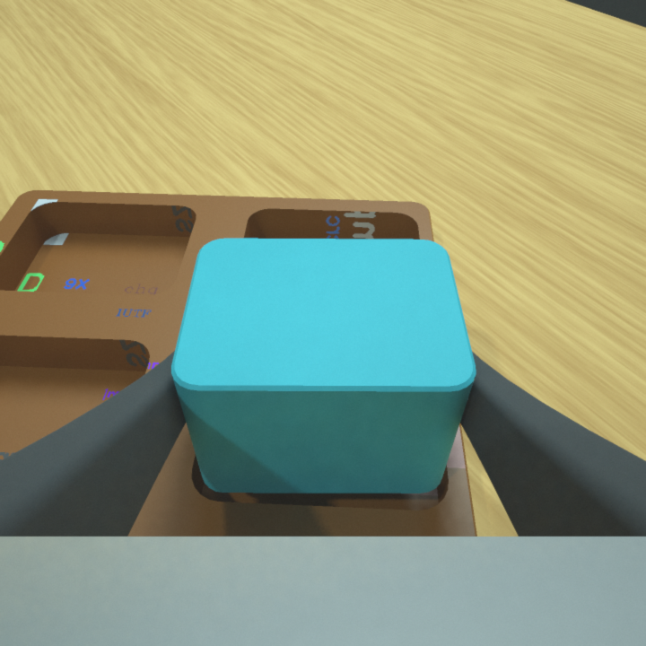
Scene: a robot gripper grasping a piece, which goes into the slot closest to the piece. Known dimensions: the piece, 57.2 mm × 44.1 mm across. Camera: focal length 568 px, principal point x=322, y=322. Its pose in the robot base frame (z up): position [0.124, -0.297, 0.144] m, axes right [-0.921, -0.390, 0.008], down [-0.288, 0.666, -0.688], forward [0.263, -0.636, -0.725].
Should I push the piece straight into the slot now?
Not yet. Twist the piece 2° clockwise, as seen from its top. Then slide it straight in.

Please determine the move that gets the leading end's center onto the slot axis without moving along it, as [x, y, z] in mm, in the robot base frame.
[-0.1, 0.1, 0.0]

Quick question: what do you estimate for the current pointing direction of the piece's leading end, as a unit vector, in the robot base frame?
[0.00, 0.00, -1.00]

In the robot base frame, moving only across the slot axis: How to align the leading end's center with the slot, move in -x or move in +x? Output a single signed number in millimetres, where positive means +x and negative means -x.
-0.1

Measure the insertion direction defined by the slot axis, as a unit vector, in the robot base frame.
[0.00, 0.00, -1.00]
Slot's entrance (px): x=322, y=417
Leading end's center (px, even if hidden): x=322, y=414
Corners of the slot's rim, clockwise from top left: x=220, y=343, x=433, y=351, x=452, y=511, x=185, y=500
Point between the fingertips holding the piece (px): x=323, y=363
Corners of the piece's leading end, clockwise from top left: x=224, y=351, x=420, y=352, x=442, y=491, x=202, y=491
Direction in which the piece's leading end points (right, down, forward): [-0.01, 0.69, 0.73]
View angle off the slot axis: 34°
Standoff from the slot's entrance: 1.1 mm
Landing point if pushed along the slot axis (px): x=322, y=417
